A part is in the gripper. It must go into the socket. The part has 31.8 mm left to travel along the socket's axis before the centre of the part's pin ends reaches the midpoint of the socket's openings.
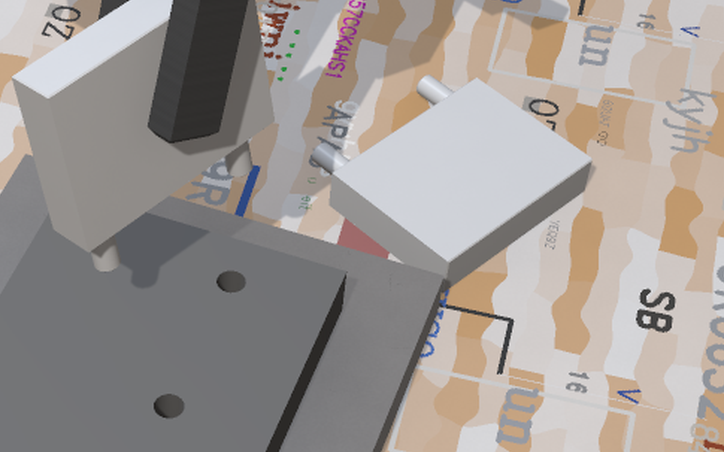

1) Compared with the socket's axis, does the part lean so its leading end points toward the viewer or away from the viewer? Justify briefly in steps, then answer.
Leading end at (175,216)
50 mm back along its center line: (141,58)
If it were straight, that would be at (177,71)
The difference has a component of 15.0 px away from the viewer
At about 2.85 px/mm, that's 15.0 / 2.85 = 5.3 mm
Its rear end leans asin(5.3 / 50) = 6° that way, so its leading end points toward the viewer
Answer: Toward
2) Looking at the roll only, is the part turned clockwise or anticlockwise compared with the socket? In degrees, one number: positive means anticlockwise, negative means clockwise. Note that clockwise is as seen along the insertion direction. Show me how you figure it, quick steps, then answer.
Across its leading end, its midline runs from (98,271) to (249,163)
Matched to the socket, that would run from (136,285) to (211,151)
So it's rolled about 26° clockwise
Answer: -26
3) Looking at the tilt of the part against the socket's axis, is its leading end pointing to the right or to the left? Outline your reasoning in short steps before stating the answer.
Leading end at (175,216)
50 mm back along its center line: (141,58)
If it were straight, that would be at (177,71)
The difference has a component of 37.1 px to the left
At about 4.2 px/mm, that's 37.1 / 4.2 = 8.8 mm
Its rear end leans asin(8.8 / 50) = 10° that way, so its leading end points to the right
Answer: Right
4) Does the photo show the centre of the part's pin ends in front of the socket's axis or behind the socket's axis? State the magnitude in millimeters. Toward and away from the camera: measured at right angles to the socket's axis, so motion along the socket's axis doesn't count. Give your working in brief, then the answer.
Leading end at (175,216), socket at (200,342)
Gap along the axis ≈ 31.8 mm
Pushed straight in, it lands at (173,297)
Its miss has a component of 44.2 px away from the viewer
Scale that way ≈ 2.85 px/mm
Offset = 44.2 / 2.85 = 15.5 mm
Answer: 15.5 mm behind
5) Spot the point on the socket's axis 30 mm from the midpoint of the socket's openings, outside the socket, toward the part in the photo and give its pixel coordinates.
(203,266)
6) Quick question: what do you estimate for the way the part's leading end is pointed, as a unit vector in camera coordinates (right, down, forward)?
[0.16, 0.70, 0.69]
